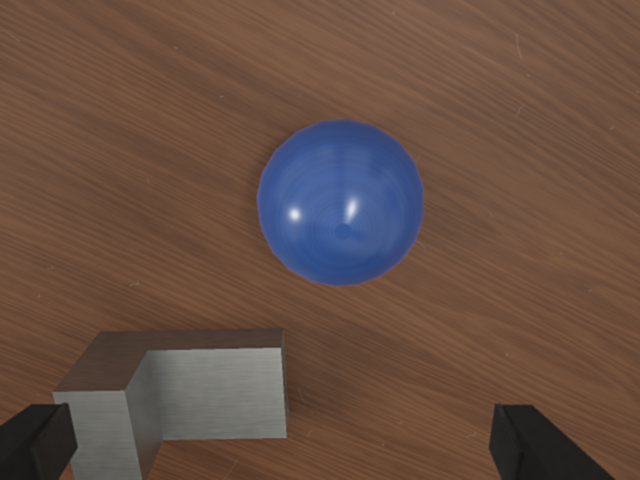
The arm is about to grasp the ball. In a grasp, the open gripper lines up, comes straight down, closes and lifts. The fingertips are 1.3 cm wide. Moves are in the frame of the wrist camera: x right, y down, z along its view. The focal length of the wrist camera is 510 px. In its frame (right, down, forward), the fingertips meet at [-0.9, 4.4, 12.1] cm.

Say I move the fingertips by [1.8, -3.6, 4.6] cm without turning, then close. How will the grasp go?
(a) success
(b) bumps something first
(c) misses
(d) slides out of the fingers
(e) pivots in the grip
d

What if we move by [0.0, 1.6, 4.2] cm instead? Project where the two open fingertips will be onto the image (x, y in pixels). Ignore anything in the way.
[137, 427] and [446, 427]
